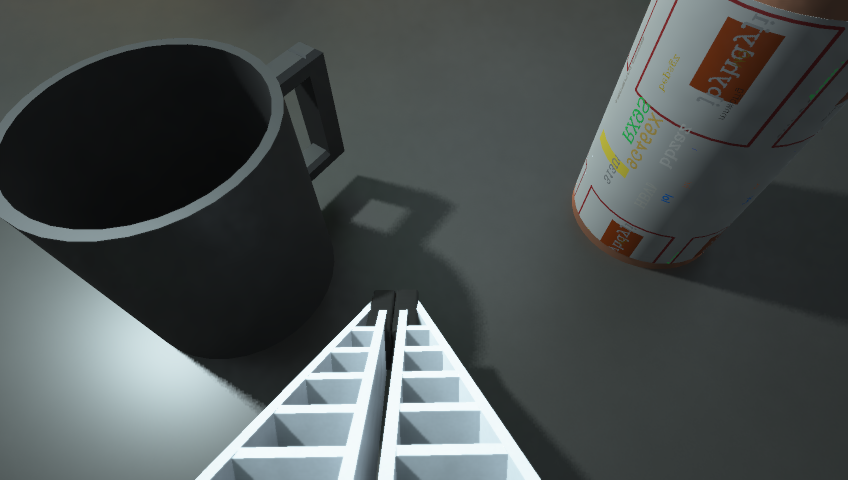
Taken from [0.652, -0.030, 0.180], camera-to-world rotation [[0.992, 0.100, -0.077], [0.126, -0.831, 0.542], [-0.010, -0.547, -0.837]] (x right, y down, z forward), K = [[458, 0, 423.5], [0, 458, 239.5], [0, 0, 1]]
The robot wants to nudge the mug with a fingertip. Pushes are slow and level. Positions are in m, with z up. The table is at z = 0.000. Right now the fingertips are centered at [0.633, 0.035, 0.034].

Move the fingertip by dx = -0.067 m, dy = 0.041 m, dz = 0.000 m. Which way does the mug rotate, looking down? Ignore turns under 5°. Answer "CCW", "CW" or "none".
CCW

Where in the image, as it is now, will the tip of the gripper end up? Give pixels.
[250, 197]

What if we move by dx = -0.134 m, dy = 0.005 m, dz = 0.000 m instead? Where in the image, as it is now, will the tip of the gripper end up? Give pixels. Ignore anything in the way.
[46, 255]

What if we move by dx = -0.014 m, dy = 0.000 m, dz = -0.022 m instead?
[365, 327]

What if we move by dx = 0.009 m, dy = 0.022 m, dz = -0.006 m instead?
[431, 265]

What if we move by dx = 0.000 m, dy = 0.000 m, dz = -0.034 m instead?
[401, 342]

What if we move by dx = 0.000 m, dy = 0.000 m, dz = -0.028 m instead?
[400, 337]

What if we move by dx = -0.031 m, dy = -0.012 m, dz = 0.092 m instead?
[173, 120]
